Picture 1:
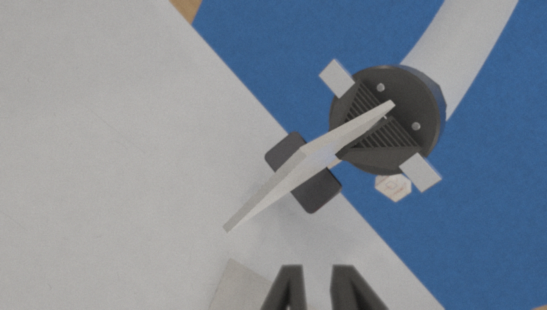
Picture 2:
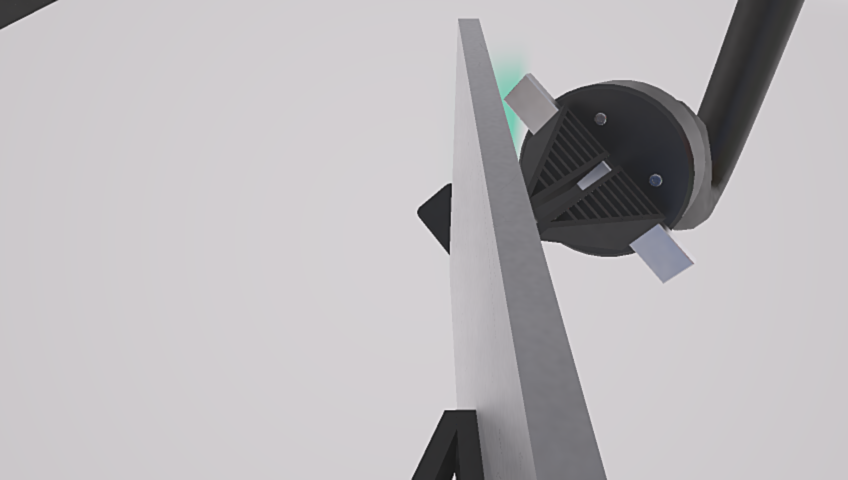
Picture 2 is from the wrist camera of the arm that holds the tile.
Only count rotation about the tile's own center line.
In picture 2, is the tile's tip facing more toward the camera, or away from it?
Away
